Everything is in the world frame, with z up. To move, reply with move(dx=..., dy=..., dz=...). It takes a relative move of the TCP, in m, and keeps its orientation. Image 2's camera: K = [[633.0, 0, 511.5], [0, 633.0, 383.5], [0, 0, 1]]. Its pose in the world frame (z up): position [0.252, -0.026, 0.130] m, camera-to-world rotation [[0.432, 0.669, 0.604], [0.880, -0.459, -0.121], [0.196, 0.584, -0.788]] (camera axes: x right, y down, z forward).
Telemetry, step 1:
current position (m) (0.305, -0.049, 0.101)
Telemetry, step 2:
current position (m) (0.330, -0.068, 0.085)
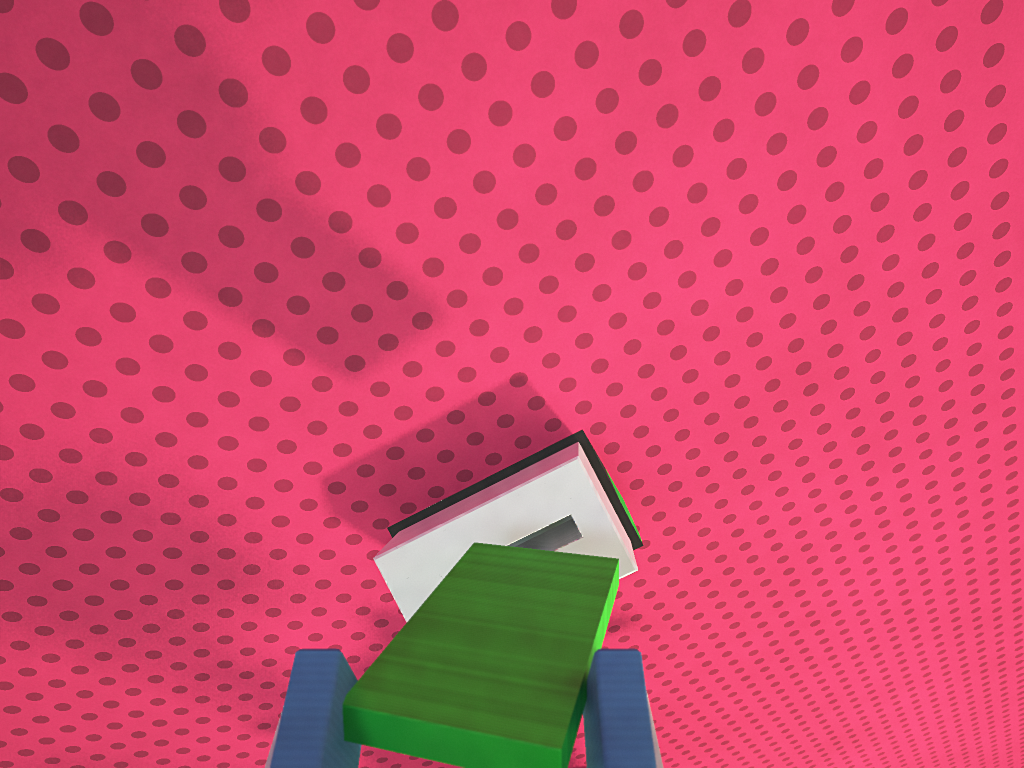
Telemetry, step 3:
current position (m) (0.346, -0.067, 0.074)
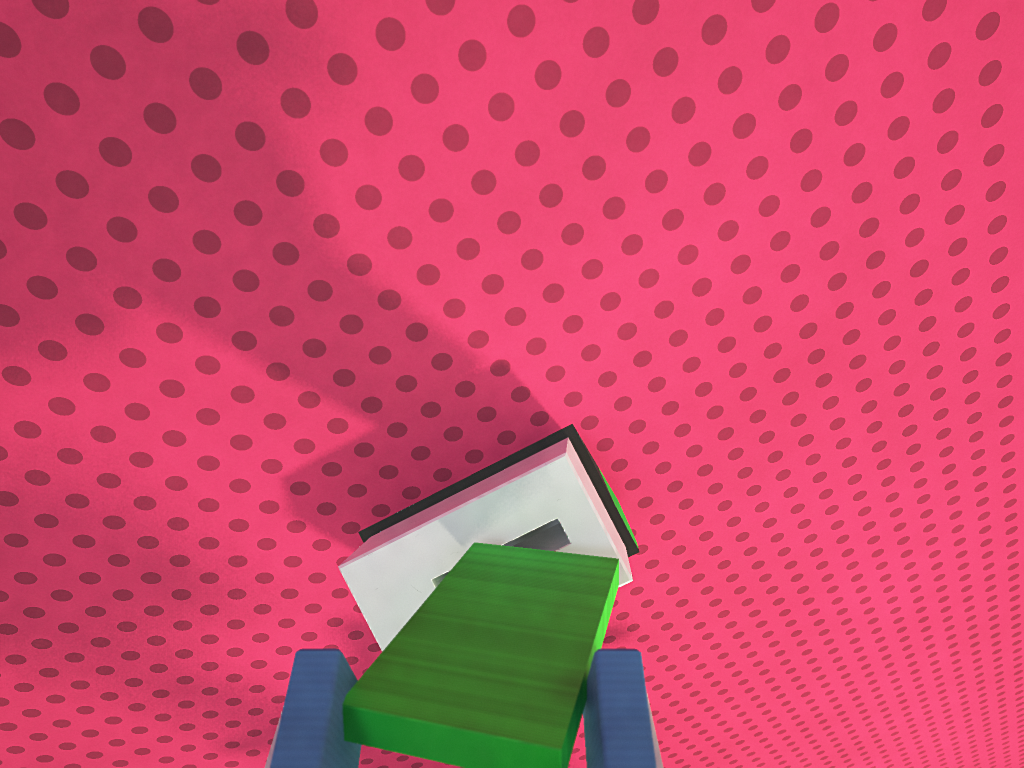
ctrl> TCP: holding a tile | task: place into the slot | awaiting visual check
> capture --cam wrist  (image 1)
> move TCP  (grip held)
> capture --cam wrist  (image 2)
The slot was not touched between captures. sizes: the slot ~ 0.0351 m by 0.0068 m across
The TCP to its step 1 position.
move(dx=-0.041, dy=0.018, dz=0.027)

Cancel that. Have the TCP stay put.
move(dx=0.000, dy=0.000, dz=0.000)
